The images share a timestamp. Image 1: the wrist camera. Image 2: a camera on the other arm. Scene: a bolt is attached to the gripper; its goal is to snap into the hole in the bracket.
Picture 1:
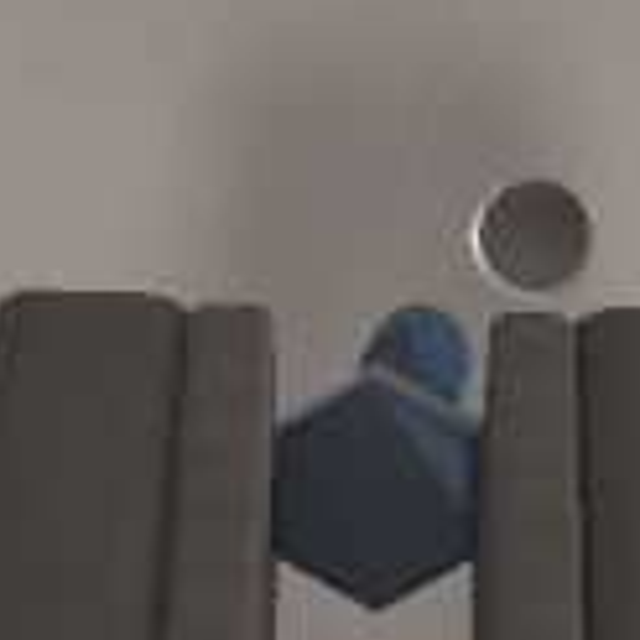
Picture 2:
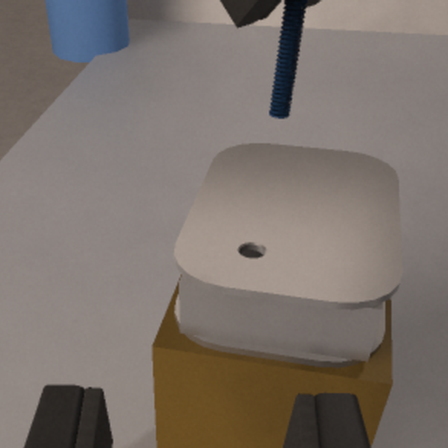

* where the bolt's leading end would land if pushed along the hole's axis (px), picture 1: (415, 256)
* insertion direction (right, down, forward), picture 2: [0.00, 0.72, 0.69]
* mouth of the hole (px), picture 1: (535, 237)

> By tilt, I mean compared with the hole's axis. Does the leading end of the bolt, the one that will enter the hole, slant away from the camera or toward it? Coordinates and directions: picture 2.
toward

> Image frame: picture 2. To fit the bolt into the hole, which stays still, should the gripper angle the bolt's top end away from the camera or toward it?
Angle the top end 3 degrees toward the camera.
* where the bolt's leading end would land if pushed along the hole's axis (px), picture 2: (265, 238)
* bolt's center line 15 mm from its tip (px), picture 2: (292, 26)

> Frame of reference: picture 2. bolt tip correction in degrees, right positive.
2

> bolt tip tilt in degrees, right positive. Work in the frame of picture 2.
-2

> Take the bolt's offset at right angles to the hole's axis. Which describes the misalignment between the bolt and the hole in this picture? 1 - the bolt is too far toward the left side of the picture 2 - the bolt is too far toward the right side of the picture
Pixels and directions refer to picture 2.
2

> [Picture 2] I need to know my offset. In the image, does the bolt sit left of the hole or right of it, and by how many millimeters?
Right of it, 2.6 mm

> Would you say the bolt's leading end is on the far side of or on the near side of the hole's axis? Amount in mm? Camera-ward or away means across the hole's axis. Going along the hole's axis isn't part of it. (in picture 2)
far side, 5.2 mm
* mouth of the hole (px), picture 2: (252, 250)
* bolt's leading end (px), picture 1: (420, 352)
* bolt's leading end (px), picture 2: (279, 115)
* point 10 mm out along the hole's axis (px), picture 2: (256, 207)
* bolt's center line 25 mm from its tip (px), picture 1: (373, 498)

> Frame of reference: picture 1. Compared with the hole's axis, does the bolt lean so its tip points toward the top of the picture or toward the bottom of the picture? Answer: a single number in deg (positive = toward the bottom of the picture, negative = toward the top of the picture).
0
